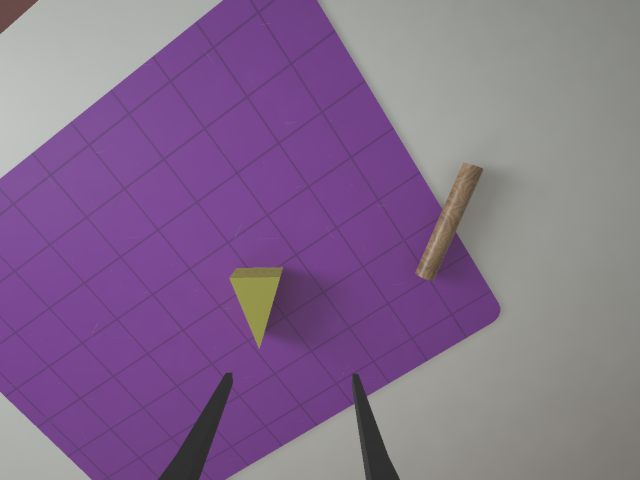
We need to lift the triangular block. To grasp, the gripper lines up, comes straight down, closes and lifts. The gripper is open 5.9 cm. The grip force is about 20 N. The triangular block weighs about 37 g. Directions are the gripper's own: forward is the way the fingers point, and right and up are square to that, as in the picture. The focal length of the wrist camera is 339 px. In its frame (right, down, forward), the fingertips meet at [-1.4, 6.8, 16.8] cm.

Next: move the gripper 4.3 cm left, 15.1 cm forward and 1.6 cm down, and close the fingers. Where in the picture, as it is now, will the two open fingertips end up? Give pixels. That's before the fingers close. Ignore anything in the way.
[225, 291] and [289, 292]

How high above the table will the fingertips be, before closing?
0.6 cm

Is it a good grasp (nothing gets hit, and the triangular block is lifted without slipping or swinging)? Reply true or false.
true
